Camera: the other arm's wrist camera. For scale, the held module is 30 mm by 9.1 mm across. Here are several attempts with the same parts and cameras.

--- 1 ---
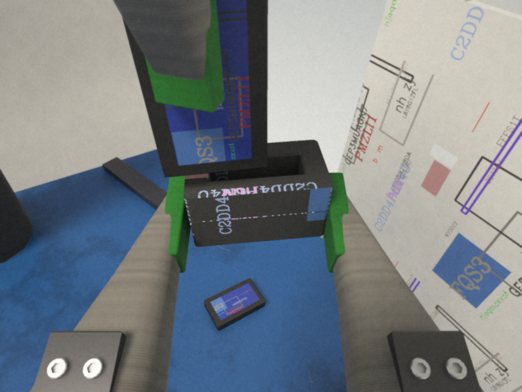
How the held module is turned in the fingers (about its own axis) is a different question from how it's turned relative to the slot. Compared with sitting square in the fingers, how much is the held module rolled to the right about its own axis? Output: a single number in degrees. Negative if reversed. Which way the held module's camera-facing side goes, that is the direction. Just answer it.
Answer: +27.3

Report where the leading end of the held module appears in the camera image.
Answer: (216, 165)

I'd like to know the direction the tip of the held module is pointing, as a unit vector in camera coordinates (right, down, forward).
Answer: [0.02, 0.71, 0.70]

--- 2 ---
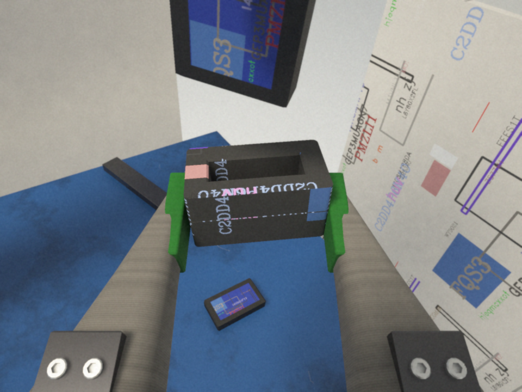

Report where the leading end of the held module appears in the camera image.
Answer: (236, 84)

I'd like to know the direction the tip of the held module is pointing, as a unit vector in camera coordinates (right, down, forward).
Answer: [-0.10, 0.61, 0.78]

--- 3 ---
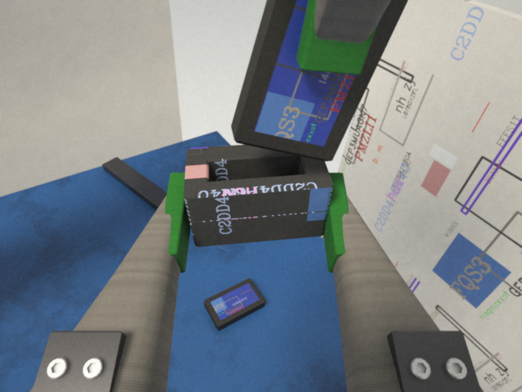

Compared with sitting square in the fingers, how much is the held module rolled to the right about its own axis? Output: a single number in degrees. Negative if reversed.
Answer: +0.7

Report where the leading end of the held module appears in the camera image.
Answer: (280, 147)

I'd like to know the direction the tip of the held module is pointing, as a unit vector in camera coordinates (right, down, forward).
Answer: [-0.30, 0.80, 0.52]

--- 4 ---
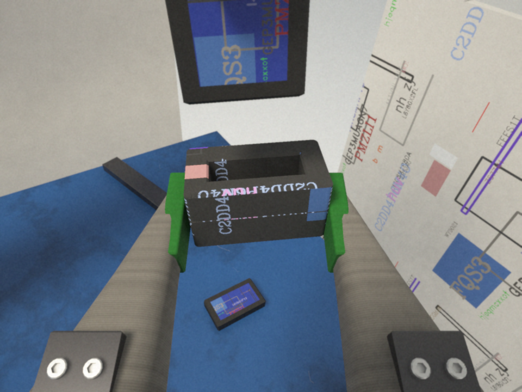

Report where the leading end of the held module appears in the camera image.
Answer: (243, 94)

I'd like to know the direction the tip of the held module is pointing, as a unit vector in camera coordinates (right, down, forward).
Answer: [0.03, 0.76, 0.65]

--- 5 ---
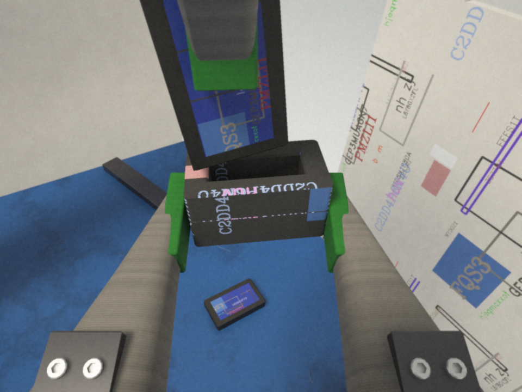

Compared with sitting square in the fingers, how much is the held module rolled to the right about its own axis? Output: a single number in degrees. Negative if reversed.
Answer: +15.2

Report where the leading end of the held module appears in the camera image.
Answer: (238, 151)

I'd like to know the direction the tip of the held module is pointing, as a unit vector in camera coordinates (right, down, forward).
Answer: [0.11, 0.69, 0.71]

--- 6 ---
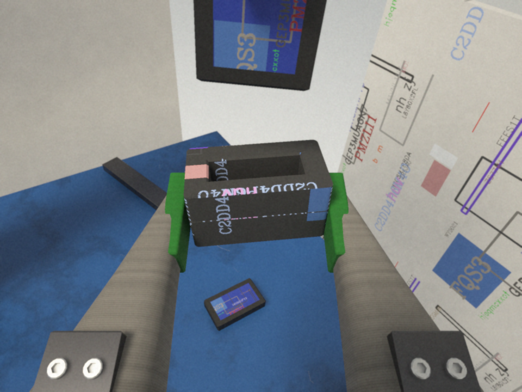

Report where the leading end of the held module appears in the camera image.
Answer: (253, 80)

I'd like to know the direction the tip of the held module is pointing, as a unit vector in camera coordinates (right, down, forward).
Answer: [-0.08, 0.72, 0.69]

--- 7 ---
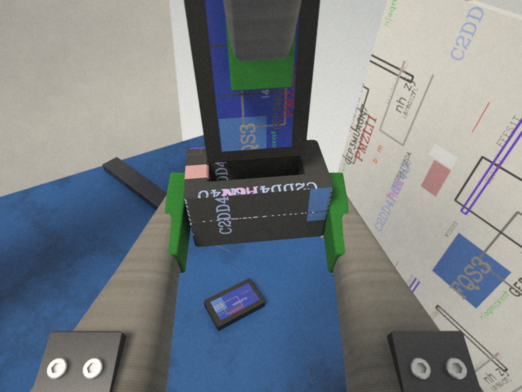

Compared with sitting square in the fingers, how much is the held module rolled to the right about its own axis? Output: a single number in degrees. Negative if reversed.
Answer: 0.0

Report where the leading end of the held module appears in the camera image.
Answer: (255, 153)

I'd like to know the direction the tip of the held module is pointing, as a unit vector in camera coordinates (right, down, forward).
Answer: [0.02, 0.71, 0.70]

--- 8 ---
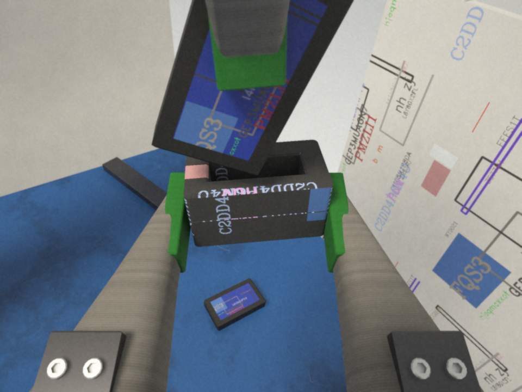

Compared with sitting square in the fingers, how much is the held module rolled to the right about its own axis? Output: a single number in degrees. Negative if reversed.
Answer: -0.5

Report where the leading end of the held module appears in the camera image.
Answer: (206, 154)

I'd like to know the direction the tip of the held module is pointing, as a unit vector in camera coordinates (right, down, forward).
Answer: [-0.40, 0.70, 0.58]
